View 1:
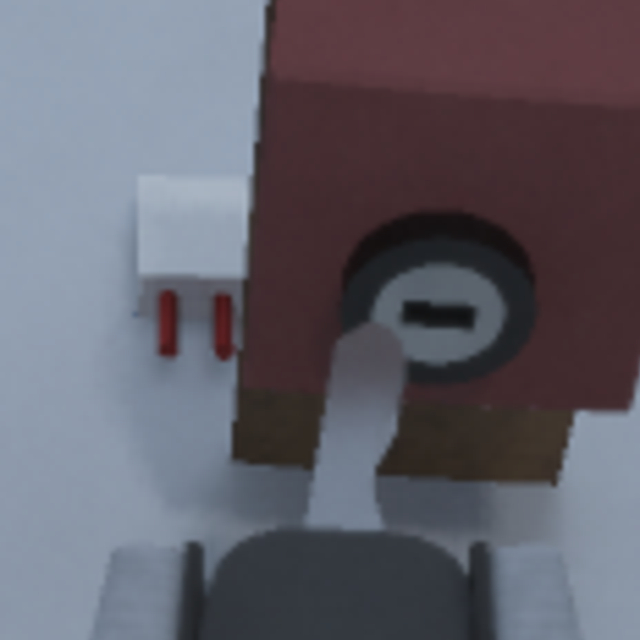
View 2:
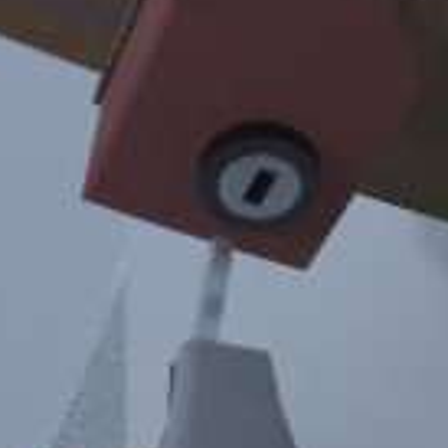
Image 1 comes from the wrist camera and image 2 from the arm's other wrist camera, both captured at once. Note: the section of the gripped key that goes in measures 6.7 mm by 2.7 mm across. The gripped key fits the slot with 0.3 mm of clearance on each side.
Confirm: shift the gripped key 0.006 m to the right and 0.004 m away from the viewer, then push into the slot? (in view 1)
No. Tilt the gripped key's tail end 3 degrees to the right and 4 degrees away from the viewer, pivoting on its tip. Roll it 5 degrees clockwise, as seen from its tail end. Then make that move, and slide it straight in.
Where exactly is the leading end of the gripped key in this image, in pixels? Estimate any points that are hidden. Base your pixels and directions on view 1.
(375, 335)
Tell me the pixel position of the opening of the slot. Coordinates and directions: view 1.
(438, 315)
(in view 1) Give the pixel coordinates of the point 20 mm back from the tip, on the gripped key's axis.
(357, 475)
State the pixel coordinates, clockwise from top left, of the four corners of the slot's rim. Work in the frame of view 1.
(403, 299), (478, 305), (473, 330), (399, 324)
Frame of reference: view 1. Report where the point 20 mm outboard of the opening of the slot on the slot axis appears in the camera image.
(443, 457)
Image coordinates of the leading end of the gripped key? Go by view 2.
(221, 242)
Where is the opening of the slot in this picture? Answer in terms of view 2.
(259, 187)
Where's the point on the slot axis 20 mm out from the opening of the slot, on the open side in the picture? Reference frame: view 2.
(261, 277)
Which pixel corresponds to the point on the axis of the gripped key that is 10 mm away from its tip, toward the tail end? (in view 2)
(213, 290)
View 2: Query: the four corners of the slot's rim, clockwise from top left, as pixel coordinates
(259, 167), (279, 173), (259, 207), (240, 200)
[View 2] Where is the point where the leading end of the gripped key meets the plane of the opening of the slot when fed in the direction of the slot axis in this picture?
(222, 209)
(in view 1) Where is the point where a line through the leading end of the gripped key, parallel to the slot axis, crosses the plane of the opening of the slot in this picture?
(376, 282)
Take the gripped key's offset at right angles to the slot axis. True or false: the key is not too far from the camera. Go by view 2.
False
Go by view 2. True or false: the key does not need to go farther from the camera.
True
